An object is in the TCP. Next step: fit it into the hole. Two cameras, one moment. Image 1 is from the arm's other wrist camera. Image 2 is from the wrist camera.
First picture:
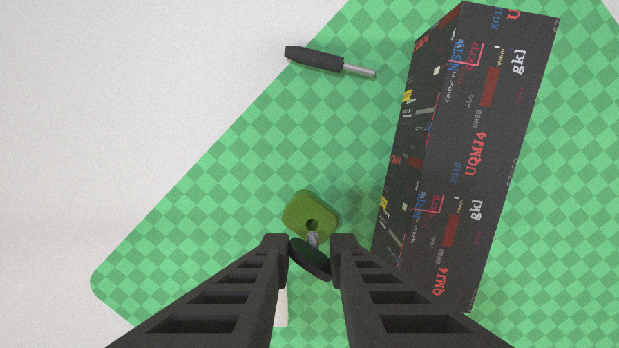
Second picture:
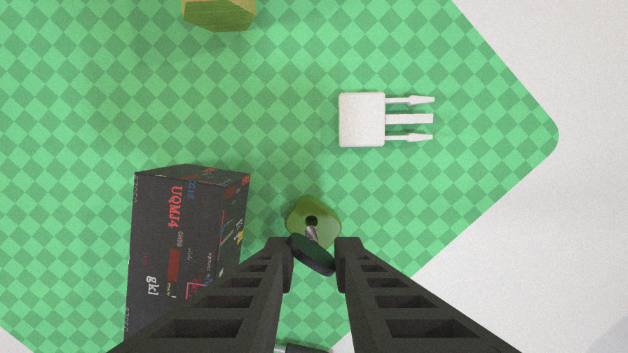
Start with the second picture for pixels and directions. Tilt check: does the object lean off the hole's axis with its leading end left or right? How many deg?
left, 2 degrees

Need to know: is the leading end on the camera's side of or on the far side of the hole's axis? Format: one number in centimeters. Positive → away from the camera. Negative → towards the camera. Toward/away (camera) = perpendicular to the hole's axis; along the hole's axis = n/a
-0.01
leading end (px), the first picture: (312, 236)
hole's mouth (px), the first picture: (312, 224)
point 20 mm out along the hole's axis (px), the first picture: (312, 240)
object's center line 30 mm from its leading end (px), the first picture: (311, 266)
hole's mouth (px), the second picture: (311, 221)
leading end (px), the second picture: (310, 231)
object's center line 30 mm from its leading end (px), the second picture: (312, 263)
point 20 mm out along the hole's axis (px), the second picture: (310, 235)
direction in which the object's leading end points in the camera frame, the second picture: [-0.03, -0.18, 0.98]
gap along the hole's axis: 1.51 cm
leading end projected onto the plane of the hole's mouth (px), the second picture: (311, 221)
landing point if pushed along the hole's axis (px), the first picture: (312, 225)
